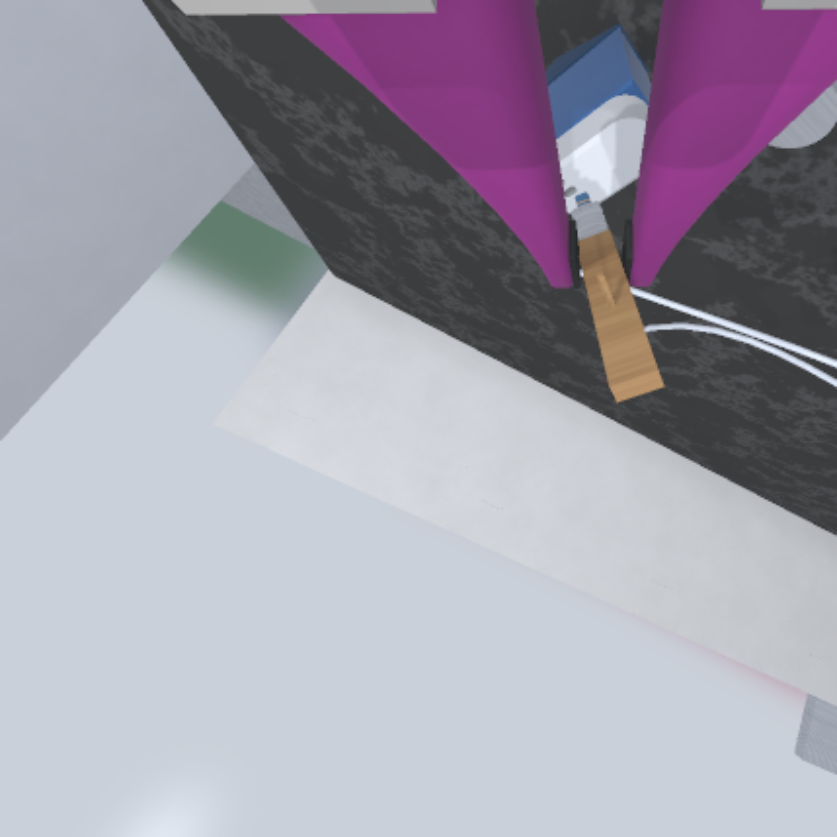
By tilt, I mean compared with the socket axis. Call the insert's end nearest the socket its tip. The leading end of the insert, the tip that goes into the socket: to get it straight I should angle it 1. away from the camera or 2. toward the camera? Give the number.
2
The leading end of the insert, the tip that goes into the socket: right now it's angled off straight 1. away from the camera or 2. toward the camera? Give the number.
1
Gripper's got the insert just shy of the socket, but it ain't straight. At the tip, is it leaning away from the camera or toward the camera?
Away
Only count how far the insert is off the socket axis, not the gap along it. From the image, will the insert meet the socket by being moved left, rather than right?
Yes
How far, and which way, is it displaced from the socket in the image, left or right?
3.3 mm right
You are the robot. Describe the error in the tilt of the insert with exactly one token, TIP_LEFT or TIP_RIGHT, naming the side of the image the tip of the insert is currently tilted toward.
TIP_LEFT
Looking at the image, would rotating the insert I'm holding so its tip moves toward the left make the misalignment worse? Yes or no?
Yes
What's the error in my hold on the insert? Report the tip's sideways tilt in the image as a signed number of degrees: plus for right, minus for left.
-6°
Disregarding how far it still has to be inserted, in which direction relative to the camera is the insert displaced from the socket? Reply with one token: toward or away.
toward
